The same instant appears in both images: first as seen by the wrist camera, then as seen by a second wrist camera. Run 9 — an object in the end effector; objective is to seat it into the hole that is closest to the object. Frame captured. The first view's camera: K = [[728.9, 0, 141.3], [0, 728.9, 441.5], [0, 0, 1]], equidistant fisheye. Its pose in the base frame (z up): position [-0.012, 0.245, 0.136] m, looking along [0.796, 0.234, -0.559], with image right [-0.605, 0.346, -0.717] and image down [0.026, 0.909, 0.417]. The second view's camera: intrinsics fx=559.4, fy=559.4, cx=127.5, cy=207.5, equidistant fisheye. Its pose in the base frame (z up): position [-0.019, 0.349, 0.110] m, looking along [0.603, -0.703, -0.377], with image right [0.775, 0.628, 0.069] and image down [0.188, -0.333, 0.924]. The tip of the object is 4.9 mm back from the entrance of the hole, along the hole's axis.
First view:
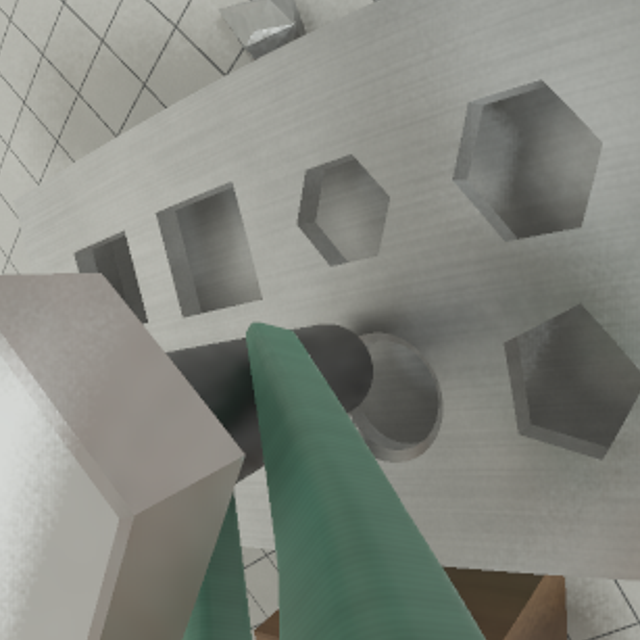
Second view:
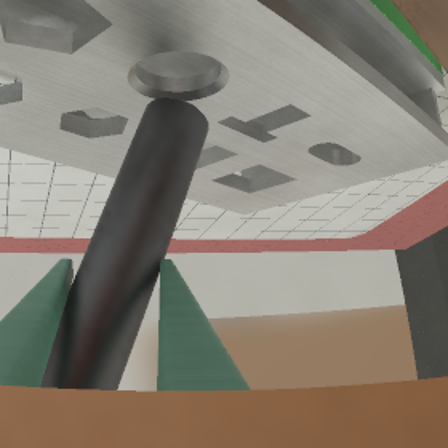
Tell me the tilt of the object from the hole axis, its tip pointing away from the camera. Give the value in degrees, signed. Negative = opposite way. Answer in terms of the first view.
21
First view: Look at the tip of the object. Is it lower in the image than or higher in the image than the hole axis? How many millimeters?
8.1 mm higher
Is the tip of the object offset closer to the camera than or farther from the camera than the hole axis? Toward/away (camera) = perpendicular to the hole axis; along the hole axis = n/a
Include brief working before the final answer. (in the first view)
The first view: tip at (330, 369), hole at (384, 398)
The second view: tip at (178, 116), hole at (178, 78)
Let g be the gap along the axis, d the offset away from the first view's camera, and s the offset downward in the first view
s ≈ -8.1 mm
In the first view it looks 6.1 mm out along the axis: 0.58 g + 0.81 d + 0.05 s = 6.1
In the second view it looks 8.8 mm out along the axis: 0.87 g + 0.25 d - 0.43 s = 8.8
Solving: g = 4.8 mm, d = 4.6 mm
Answer: farther
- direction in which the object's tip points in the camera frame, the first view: [0.51, -0.20, 0.84]
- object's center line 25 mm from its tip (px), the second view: (143, 206)
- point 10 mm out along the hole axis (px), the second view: (179, 118)
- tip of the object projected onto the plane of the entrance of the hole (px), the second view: (177, 97)
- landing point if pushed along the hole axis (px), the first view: (346, 363)
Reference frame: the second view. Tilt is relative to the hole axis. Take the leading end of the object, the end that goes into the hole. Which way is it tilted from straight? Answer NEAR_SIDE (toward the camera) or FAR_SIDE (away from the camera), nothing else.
FAR_SIDE
